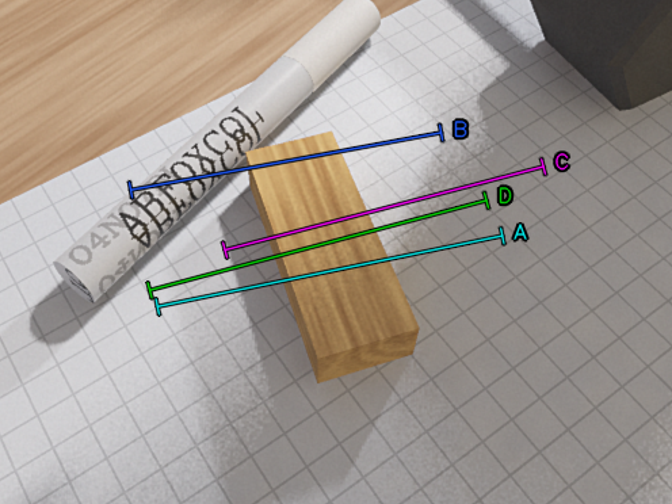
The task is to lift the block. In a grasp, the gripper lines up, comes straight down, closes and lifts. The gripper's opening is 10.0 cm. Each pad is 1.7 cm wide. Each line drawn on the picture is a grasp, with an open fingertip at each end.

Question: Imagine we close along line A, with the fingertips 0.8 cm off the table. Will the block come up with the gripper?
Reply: Yes
